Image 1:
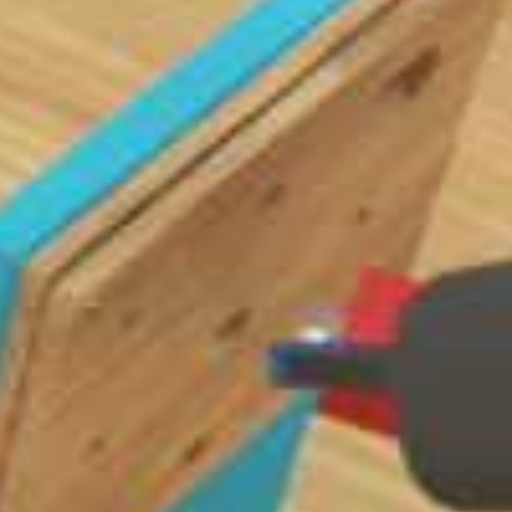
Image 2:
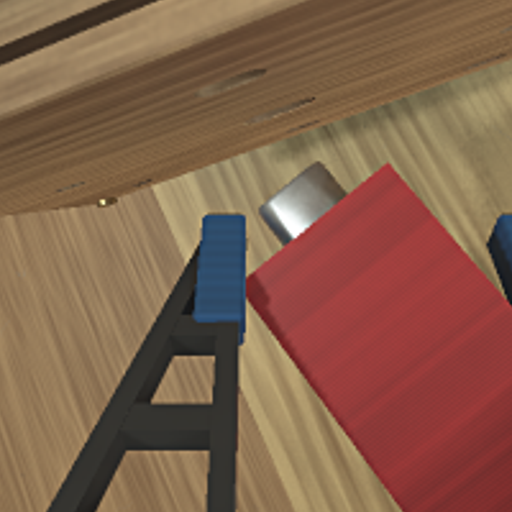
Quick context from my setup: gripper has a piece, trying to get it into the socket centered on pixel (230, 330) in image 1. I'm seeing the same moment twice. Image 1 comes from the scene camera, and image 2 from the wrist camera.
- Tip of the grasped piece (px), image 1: [301, 325]
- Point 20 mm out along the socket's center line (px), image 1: [323, 389]
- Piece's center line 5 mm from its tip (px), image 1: [329, 334]
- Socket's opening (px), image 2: [279, 111]
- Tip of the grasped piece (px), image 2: [287, 185]
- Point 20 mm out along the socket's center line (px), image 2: [317, 223]
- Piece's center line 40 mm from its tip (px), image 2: [475, 421]
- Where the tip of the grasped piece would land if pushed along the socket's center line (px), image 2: [261, 105]
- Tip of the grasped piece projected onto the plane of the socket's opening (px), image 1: [241, 287]
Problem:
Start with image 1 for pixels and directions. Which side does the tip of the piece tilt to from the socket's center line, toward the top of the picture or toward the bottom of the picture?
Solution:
Down
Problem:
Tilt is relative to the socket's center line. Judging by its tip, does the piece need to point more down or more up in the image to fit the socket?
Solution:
up
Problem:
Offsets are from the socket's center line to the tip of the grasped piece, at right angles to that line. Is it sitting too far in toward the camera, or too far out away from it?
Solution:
Too far in toward the camera
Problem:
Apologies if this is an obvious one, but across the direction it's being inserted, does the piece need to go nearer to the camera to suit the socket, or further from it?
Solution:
further
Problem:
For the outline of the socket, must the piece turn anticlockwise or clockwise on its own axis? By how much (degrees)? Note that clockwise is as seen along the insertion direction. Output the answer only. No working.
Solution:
Anticlockwise, 2°
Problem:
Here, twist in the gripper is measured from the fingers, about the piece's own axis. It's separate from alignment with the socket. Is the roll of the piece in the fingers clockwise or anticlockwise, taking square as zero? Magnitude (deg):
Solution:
Anticlockwise, 14°
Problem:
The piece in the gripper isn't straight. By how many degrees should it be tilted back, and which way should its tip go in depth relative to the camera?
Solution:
15°, tip away from the camera
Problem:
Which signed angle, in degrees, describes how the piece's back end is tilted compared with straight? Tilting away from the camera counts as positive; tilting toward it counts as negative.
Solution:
+15°
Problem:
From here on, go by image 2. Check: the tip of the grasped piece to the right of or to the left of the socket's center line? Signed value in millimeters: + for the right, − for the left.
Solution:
-3
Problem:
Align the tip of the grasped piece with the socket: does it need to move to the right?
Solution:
Yes
